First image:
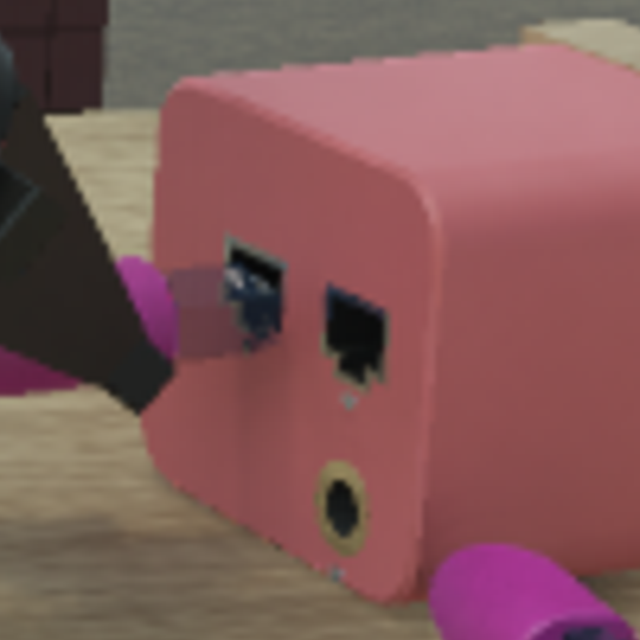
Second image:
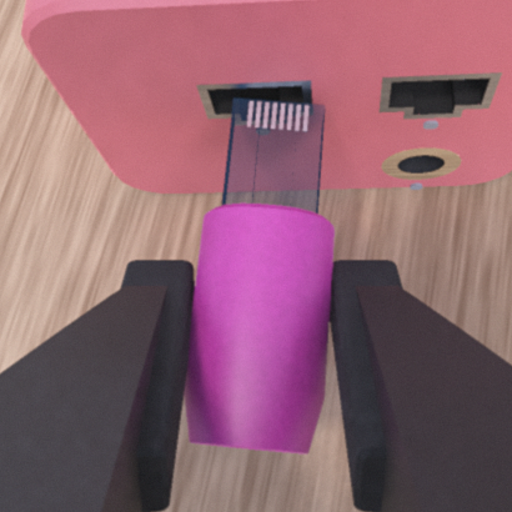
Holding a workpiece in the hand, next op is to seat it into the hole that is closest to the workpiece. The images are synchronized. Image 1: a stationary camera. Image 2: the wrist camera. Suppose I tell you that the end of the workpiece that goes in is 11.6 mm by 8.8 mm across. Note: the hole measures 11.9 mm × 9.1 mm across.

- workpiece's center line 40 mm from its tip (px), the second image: (249, 434)
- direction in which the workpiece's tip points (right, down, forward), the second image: [0.09, -0.93, 0.35]

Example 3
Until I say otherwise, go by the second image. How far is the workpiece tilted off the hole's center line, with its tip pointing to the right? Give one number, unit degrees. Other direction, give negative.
4.7

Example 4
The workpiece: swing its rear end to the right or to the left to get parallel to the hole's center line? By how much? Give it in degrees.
right, 4.7°
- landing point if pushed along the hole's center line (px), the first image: (264, 302)
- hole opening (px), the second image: (257, 100)
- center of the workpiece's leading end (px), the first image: (259, 303)
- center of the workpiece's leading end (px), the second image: (279, 111)
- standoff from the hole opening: 1 mm

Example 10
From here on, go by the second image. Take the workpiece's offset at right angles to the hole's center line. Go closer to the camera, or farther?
Closer.

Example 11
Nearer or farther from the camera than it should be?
farther

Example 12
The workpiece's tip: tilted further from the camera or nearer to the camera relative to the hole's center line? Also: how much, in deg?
nearer, 2.5°
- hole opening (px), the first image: (253, 282)
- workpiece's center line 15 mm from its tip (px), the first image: (149, 316)
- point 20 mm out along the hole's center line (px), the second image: (255, 249)
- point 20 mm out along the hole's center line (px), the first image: (114, 298)
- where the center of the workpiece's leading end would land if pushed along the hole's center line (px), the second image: (279, 106)
